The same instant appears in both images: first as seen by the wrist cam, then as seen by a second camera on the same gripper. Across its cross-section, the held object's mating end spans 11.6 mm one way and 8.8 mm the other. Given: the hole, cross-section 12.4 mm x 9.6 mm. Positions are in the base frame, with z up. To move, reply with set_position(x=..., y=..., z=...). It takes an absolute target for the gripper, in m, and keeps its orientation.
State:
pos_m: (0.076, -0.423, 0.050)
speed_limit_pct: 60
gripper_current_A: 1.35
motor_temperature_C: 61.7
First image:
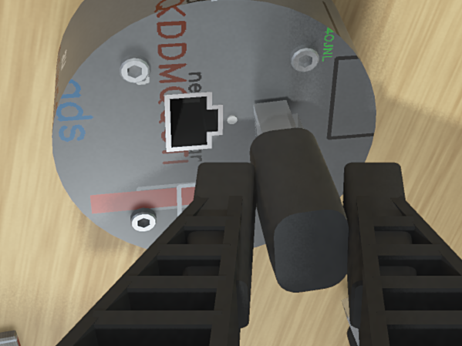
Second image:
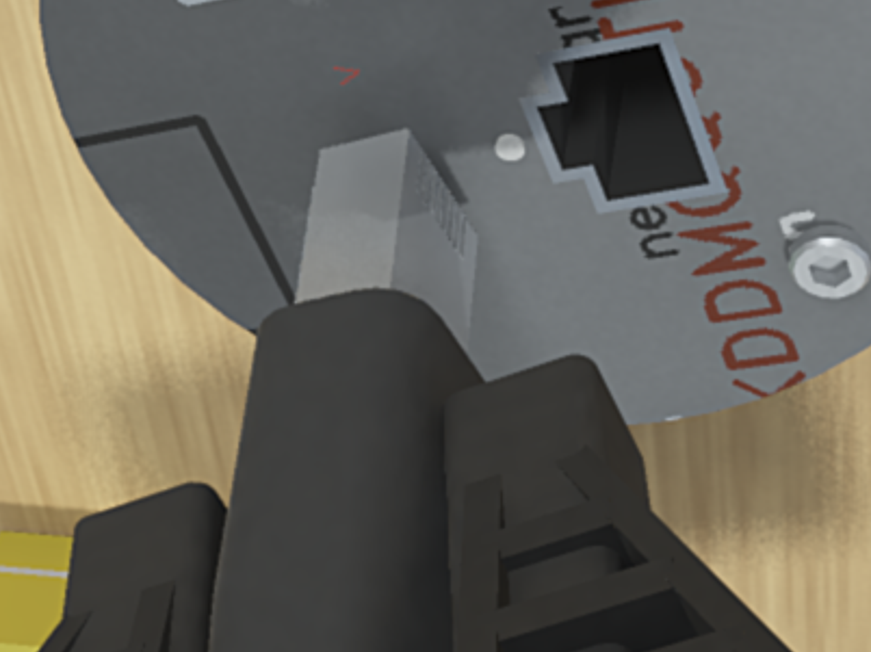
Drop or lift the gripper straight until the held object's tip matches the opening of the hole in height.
set_position(x=0.076, y=-0.423, z=0.047)
